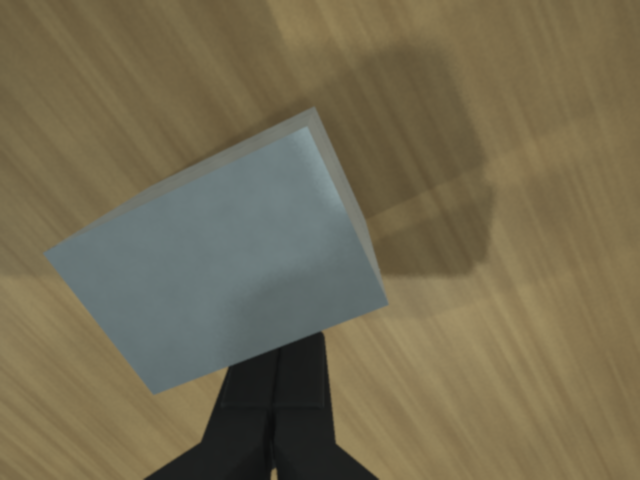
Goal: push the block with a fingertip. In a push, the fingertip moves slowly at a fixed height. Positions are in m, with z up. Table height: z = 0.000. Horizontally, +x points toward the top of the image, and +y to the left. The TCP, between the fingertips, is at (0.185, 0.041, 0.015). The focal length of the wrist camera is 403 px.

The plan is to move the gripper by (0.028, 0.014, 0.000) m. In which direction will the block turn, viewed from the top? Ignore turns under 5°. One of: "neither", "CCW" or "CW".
CW

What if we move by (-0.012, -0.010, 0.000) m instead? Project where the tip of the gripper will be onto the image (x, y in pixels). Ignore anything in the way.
(326, 400)

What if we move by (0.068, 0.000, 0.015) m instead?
(258, 41)
